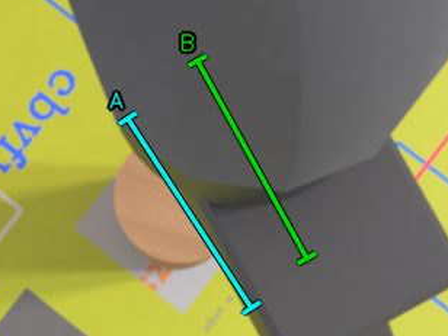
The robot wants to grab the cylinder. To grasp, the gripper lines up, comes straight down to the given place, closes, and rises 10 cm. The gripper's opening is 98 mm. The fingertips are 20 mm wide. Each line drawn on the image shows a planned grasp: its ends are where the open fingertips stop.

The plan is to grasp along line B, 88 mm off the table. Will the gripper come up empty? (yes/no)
yes
